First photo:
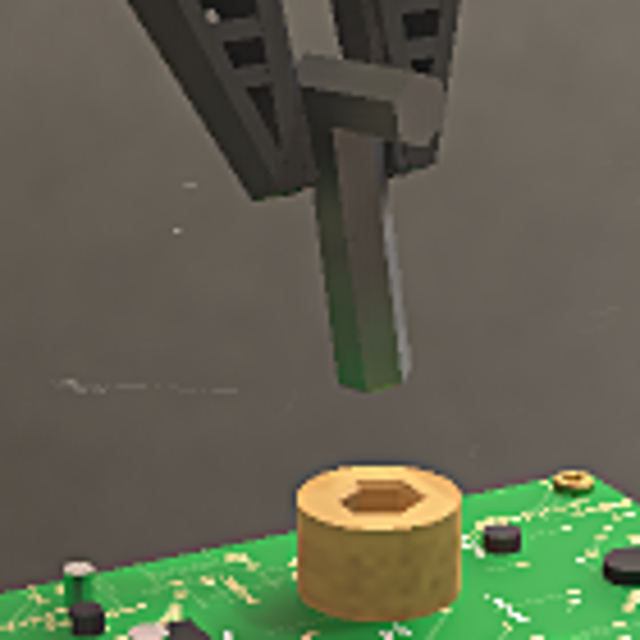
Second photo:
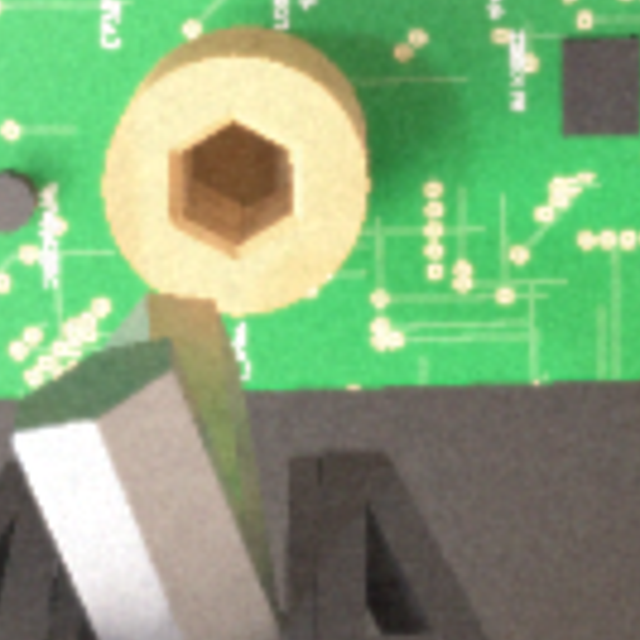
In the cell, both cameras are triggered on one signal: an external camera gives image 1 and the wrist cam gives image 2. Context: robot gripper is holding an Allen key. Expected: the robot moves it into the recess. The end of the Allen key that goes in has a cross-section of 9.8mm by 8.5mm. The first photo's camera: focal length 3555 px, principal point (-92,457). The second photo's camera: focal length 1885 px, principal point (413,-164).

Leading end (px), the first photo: (374,379)
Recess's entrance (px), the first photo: (378,497)
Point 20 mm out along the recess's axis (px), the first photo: (378,349)
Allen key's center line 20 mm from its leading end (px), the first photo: (356,235)
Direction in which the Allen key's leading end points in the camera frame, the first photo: [0.17, 0.90, 0.40]
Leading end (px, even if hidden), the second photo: (171,349)
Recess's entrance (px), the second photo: (235,186)
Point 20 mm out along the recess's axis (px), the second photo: (217,265)
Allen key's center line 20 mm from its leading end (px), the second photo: (179,464)
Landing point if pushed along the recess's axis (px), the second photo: (187,293)
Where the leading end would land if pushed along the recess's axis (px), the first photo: (375,468)
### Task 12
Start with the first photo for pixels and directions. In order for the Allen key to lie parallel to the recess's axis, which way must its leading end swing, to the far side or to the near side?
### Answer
Near side
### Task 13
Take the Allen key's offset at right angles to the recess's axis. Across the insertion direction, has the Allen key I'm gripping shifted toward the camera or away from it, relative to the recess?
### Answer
It has shifted away from the camera.
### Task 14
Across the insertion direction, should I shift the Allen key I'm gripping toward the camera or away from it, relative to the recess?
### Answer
I should shift it toward the camera.
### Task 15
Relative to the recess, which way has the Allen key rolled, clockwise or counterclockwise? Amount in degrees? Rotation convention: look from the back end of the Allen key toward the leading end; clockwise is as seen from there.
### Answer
19.6° counterclockwise
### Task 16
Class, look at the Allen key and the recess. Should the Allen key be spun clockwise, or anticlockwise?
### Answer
clockwise
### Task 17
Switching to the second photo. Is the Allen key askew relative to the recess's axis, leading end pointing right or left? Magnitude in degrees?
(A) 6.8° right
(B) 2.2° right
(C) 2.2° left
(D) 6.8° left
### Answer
D
